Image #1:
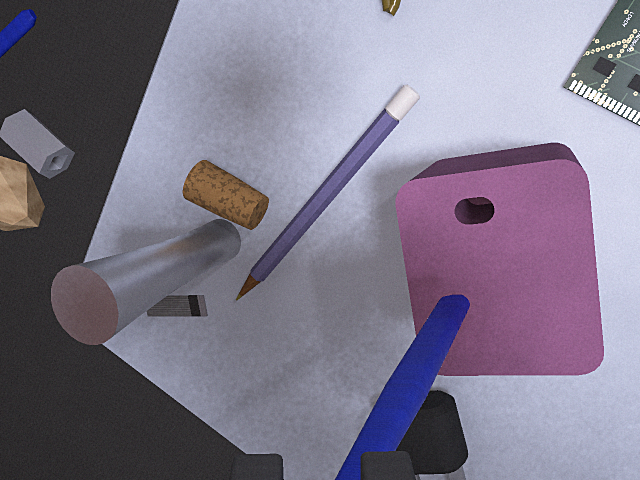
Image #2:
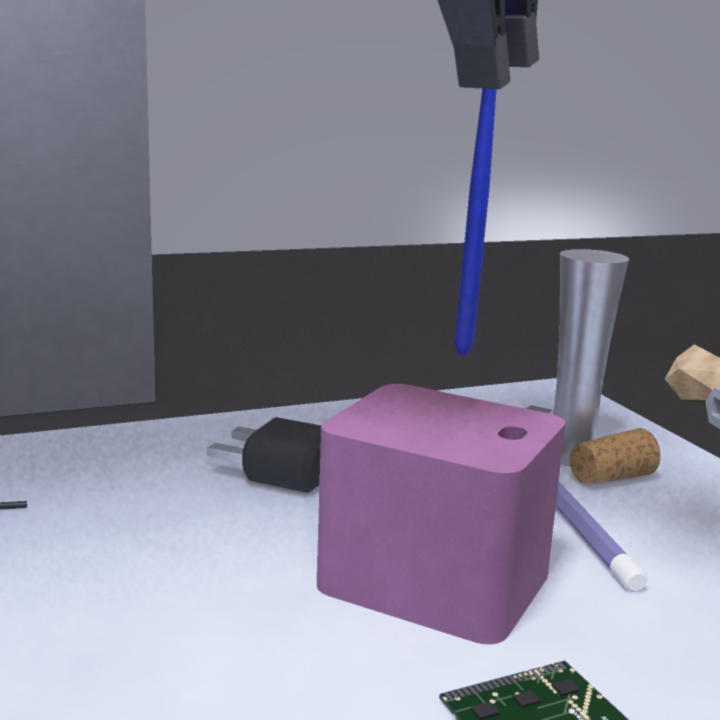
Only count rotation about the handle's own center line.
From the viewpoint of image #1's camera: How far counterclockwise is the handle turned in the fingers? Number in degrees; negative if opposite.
11

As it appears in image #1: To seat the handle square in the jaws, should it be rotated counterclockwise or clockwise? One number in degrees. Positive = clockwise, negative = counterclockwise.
11
